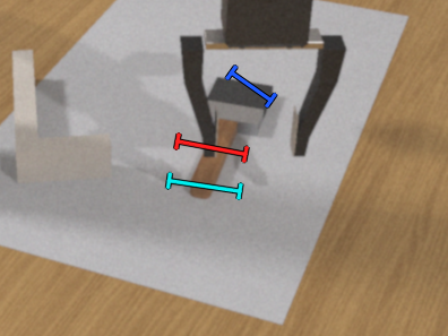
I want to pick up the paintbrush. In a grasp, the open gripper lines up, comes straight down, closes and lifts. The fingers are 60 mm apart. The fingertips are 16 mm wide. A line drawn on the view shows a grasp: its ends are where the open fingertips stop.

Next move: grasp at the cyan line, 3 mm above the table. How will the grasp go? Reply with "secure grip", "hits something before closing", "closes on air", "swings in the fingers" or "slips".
secure grip
